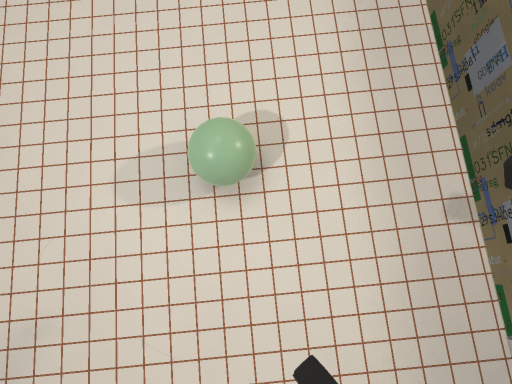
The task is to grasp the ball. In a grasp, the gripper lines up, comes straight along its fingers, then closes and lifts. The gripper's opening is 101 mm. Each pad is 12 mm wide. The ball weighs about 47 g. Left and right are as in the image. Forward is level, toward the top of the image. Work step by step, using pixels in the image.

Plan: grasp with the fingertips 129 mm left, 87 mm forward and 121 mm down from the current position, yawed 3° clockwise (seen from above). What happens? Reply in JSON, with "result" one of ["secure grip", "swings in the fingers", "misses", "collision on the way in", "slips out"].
Open fingertips: (108, 196) and (218, 114)
Their height above the table: 38 mm
Way in: a finger hits the ball at (236, 129).
Answer: {"result": "collision on the way in"}
